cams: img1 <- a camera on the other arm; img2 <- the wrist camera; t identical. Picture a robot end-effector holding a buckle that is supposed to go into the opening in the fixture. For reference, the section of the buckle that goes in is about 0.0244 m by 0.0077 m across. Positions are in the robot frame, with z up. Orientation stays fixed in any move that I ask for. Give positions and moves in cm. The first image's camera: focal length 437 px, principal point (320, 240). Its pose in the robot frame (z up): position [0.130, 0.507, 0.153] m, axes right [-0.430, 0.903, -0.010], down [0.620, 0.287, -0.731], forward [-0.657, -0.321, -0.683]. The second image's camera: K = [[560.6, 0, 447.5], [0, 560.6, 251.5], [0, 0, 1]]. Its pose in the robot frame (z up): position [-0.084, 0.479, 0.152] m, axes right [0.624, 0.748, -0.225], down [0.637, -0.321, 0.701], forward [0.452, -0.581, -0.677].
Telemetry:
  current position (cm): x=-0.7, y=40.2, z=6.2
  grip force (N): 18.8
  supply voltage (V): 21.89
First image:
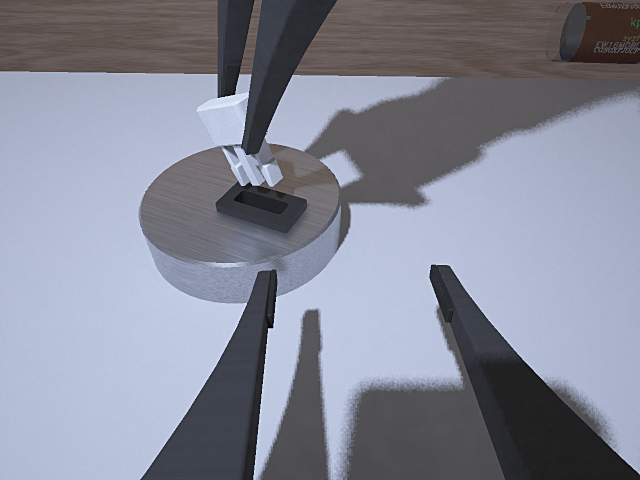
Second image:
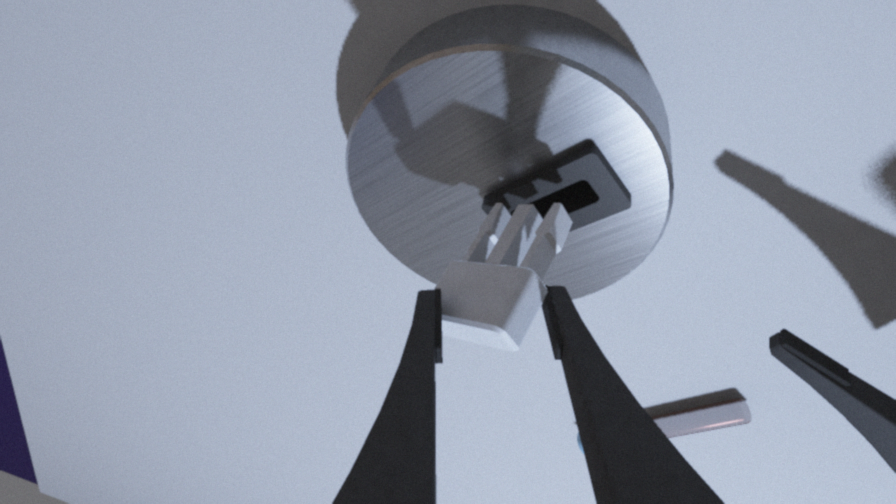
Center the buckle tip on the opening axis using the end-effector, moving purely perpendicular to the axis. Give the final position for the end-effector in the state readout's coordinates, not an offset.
x=-0.1, y=40.4, z=6.2
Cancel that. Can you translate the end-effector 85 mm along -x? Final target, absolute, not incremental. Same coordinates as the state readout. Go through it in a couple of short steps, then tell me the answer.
Now at x=-0.7, y=40.2, z=6.2
Move by x=-8.5, y=0.0, z=0.0
x: -0.7 - 8.5 = -9.2
y: 40.2 + 0.0 = 40.2
z: 6.2 + 0.0 = 6.2
Final answer: x=-9.2, y=40.2, z=6.2
